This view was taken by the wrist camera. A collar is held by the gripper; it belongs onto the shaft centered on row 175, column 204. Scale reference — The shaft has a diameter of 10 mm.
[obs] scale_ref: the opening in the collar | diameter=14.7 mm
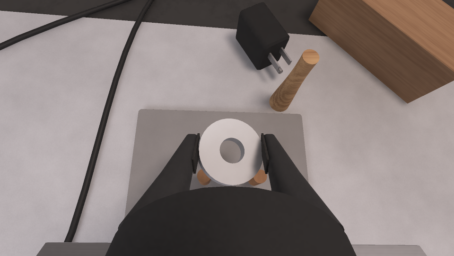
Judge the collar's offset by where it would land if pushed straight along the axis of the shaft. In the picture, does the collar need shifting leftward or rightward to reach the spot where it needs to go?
It needs shifting leftward.
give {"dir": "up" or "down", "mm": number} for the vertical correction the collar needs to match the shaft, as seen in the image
{"dir": "down", "mm": 10}
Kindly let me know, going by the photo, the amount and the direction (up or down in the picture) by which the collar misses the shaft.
Up, 10 mm
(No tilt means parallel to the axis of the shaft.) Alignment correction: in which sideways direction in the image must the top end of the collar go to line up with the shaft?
Left
